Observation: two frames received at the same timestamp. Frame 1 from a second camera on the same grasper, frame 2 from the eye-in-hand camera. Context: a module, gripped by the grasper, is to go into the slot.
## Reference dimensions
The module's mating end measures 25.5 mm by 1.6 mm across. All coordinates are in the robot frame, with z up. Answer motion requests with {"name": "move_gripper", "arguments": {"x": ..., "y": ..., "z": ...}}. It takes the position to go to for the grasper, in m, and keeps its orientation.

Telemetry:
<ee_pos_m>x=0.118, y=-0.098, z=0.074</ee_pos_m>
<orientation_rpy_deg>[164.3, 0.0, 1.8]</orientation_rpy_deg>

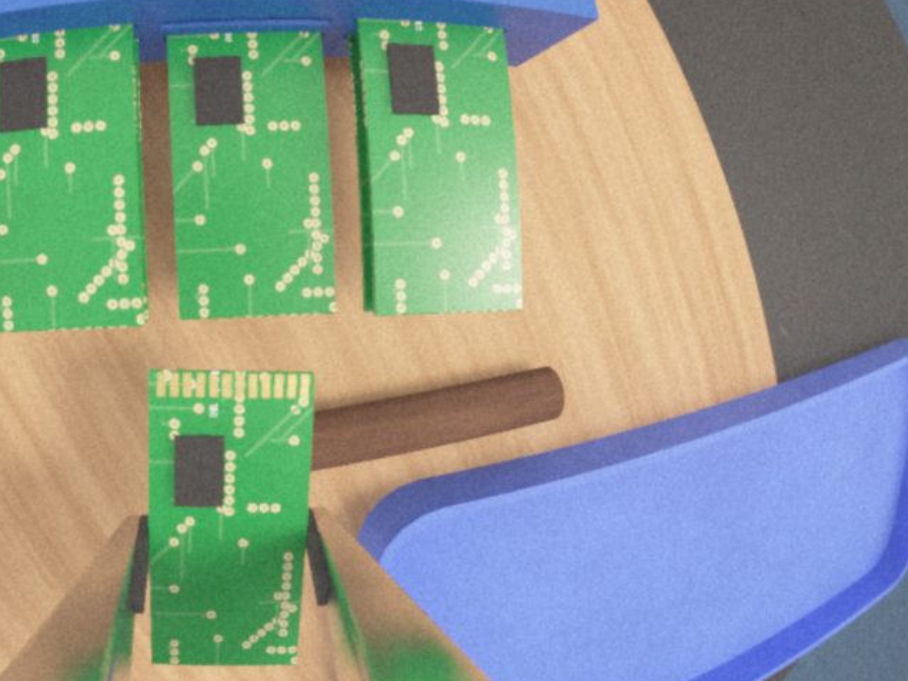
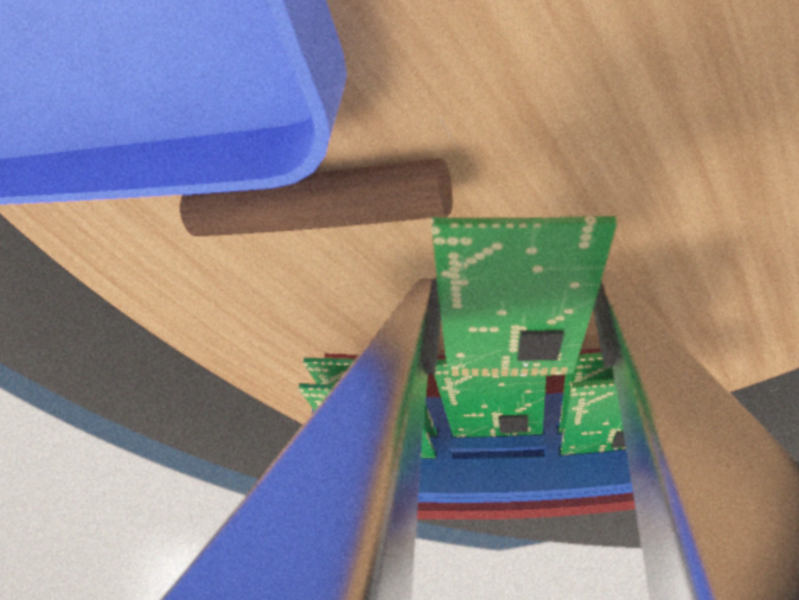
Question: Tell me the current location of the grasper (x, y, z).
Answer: x=0.118, y=-0.098, z=0.074
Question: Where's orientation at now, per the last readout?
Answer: [164.3, 0.0, 1.8]
